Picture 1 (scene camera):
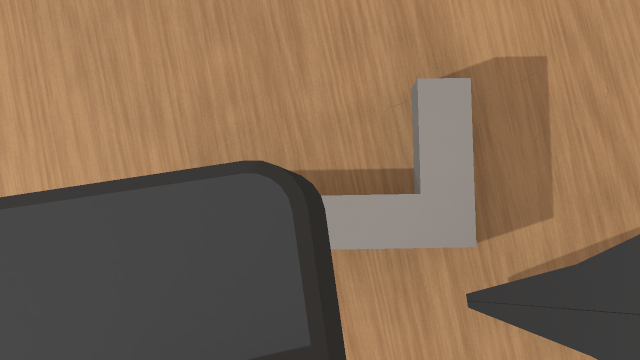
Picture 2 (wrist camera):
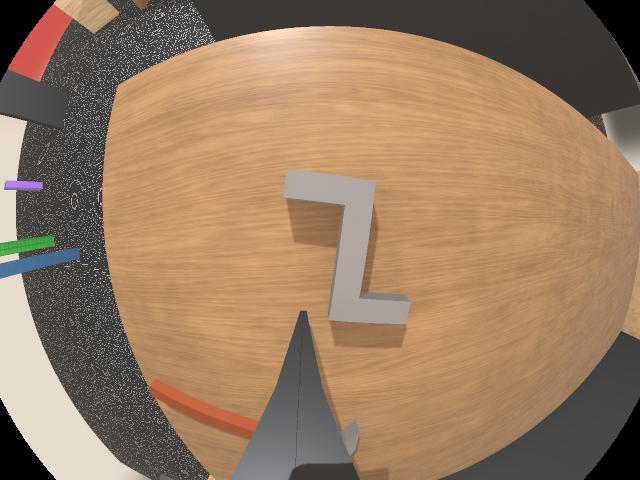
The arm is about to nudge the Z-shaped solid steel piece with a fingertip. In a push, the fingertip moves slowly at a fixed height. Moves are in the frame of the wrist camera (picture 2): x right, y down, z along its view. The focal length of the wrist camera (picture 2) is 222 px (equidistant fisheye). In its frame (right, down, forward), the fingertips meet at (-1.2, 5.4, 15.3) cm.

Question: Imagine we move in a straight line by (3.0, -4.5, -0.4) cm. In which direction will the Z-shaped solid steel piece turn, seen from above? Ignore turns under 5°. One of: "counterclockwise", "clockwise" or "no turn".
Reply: counterclockwise
